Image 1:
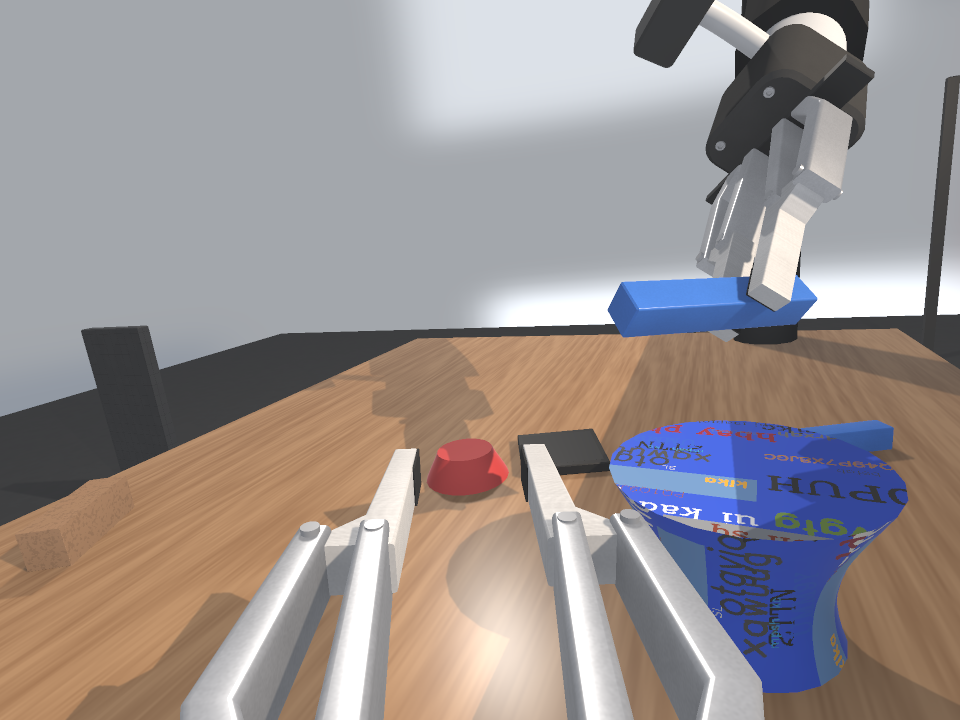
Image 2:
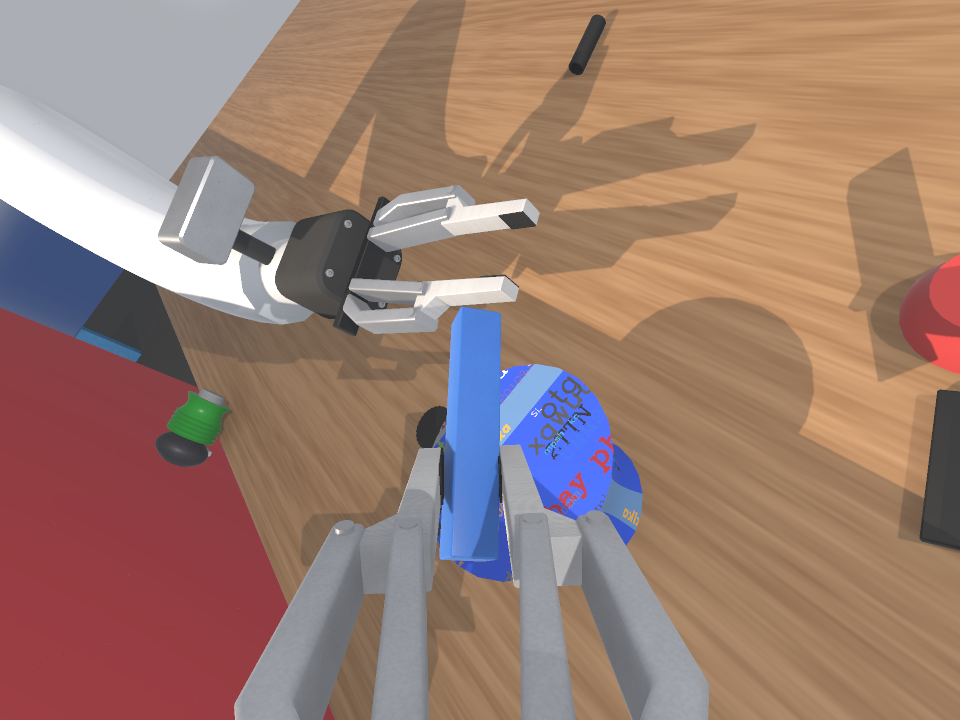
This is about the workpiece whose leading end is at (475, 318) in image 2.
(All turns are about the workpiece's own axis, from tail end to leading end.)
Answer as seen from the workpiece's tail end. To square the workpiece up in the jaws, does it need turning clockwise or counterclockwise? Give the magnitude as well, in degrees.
Counterclockwise, 16°

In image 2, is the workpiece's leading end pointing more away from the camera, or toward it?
Away

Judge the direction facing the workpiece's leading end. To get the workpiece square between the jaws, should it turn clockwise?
Yes
